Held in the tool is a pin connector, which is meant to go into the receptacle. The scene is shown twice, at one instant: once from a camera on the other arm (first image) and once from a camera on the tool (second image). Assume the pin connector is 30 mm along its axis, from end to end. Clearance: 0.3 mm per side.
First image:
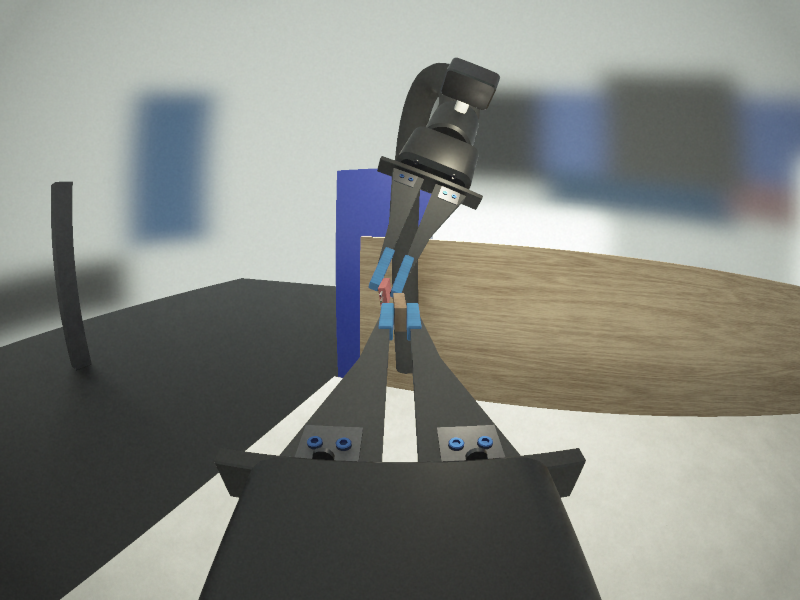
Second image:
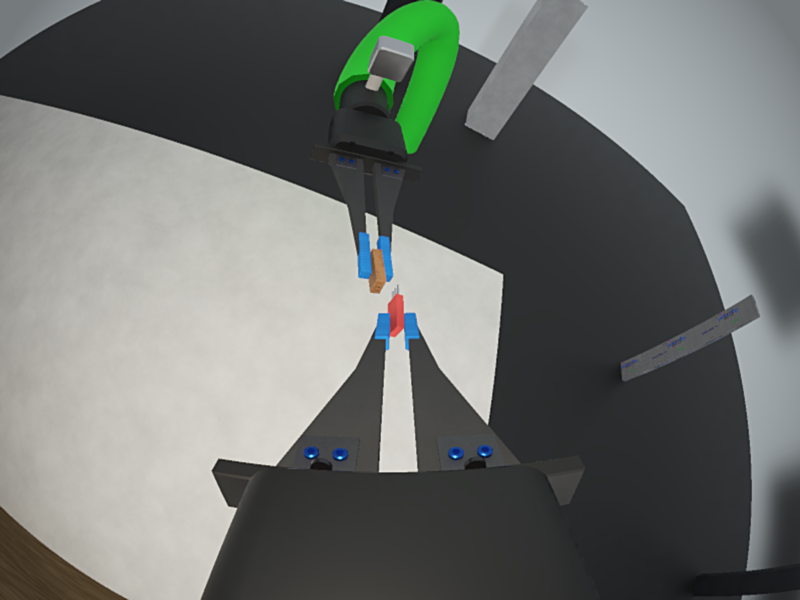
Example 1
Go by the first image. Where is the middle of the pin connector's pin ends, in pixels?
[381, 301]
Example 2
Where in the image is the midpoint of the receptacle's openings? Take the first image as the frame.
[398, 303]
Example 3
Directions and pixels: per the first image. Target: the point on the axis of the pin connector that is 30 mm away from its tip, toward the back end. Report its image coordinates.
[387, 286]
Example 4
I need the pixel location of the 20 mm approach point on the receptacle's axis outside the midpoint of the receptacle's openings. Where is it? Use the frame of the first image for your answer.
[397, 292]
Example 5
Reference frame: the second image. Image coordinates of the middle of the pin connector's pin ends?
[395, 288]
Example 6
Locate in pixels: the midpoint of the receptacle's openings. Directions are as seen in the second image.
[378, 287]
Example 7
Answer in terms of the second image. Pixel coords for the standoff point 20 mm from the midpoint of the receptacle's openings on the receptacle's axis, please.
[382, 317]
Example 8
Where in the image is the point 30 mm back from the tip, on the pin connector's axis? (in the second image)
[396, 332]
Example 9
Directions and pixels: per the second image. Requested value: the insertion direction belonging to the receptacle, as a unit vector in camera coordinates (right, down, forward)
[-0.15, -0.83, 0.53]
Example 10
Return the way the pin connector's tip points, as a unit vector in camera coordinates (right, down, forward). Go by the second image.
[-0.02, -0.82, 0.57]
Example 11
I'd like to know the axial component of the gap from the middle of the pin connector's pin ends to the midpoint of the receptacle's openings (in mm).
0.2 mm
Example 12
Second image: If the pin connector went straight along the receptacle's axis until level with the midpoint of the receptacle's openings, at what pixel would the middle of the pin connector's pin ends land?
[395, 287]
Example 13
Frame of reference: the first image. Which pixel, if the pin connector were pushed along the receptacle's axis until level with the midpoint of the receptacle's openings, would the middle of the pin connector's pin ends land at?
[381, 301]
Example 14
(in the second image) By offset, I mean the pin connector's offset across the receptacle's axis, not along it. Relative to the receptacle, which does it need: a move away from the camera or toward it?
toward
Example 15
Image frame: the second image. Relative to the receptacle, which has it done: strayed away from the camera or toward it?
away
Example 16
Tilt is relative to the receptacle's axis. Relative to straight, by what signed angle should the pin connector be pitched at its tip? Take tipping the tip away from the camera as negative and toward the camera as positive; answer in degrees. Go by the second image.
+3.0°
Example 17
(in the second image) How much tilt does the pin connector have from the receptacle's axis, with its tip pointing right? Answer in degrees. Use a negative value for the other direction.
7.0
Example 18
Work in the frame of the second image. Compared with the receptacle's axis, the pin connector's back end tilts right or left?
Left
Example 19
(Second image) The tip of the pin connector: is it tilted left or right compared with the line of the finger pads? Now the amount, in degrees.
Left, 0.7°
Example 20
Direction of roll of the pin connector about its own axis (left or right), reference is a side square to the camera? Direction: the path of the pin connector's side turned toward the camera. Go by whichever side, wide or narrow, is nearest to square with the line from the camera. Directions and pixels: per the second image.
Right
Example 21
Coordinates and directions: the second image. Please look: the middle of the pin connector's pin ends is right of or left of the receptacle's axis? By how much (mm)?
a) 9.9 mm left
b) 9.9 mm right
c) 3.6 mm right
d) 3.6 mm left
b
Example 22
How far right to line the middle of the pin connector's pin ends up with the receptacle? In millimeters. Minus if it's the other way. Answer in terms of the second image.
-9.9
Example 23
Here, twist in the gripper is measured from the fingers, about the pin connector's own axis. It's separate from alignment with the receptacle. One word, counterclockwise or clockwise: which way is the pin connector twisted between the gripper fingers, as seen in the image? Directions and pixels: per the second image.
clockwise
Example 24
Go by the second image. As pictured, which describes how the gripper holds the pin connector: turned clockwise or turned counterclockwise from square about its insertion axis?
It's held turned clockwise from square.
